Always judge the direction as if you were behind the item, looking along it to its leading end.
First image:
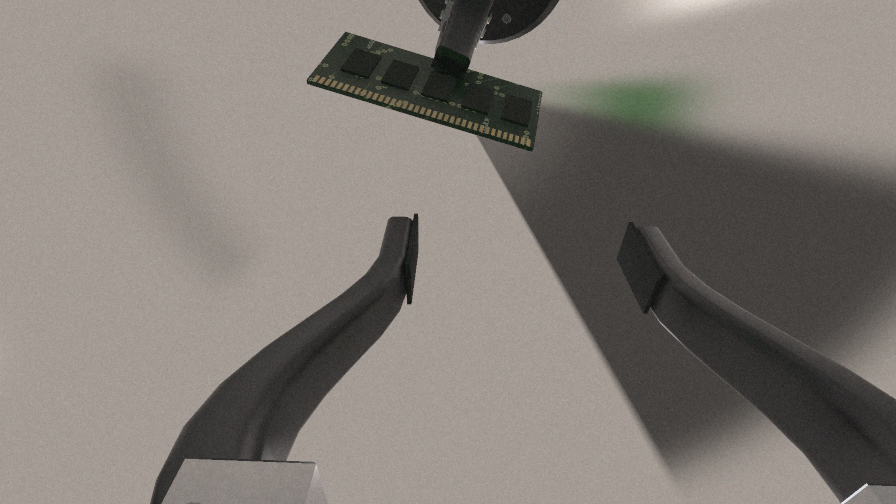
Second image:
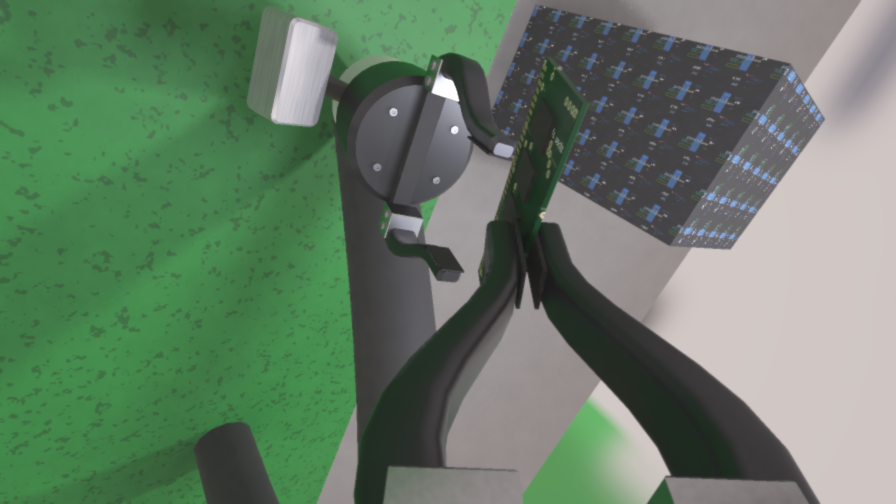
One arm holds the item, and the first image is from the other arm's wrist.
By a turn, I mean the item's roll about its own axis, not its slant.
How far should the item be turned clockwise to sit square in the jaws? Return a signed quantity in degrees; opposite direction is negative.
-9
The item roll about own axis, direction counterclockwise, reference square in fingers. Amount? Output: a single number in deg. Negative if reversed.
-9
